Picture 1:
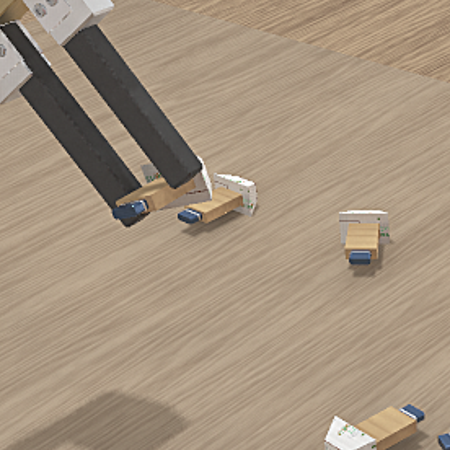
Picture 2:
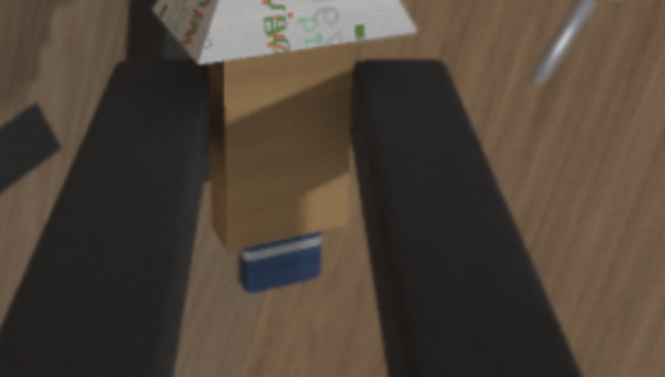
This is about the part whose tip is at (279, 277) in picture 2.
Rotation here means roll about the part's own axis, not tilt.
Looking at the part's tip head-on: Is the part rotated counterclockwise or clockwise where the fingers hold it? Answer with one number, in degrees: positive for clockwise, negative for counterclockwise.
+22
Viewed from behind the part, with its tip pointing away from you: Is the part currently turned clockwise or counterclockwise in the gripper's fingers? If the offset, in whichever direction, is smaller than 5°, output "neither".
Counterclockwise
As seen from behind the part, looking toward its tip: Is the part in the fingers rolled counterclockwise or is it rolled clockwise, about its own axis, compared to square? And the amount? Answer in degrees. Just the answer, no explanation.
Counterclockwise, 22°
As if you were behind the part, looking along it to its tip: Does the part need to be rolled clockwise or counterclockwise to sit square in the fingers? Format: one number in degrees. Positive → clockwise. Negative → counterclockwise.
+22
